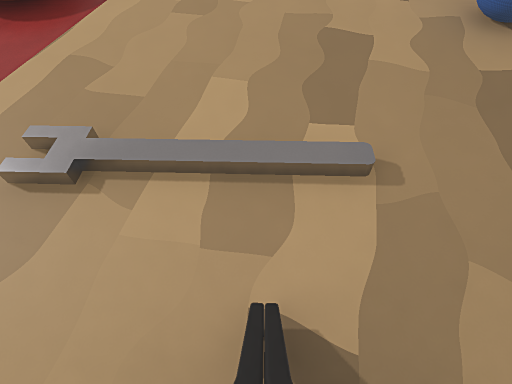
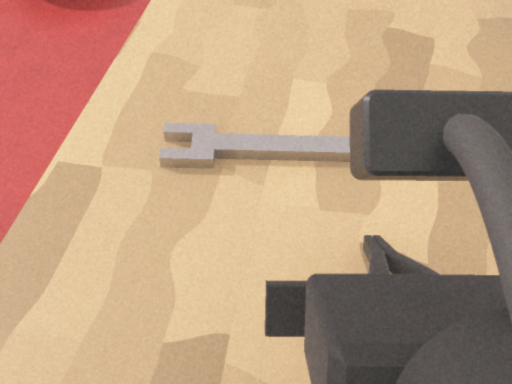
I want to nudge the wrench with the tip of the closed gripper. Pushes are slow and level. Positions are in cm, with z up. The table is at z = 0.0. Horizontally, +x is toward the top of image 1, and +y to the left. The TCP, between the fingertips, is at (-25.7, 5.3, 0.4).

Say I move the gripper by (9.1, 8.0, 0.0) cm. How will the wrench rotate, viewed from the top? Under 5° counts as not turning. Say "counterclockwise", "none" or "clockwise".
clockwise

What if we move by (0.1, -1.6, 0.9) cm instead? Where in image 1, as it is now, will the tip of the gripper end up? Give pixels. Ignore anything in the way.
(316, 301)

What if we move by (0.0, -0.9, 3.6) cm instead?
(304, 271)
